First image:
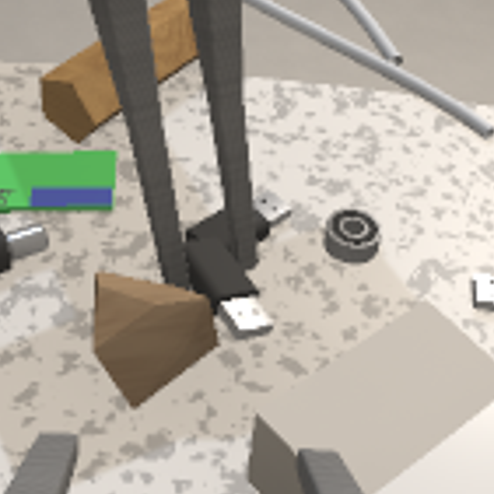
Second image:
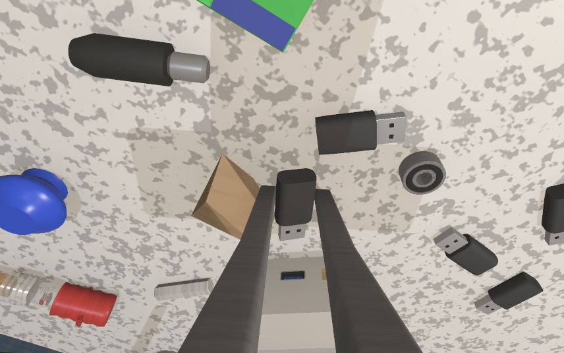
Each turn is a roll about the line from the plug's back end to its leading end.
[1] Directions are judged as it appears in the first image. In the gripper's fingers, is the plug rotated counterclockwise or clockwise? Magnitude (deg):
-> Clockwise, 15.5 degrees
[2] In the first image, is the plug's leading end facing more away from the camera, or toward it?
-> Toward
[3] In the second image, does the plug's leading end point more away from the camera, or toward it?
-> Away
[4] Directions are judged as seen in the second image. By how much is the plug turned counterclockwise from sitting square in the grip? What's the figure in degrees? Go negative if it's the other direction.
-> 15.5
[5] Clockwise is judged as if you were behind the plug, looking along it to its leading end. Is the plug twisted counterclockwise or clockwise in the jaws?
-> Counterclockwise
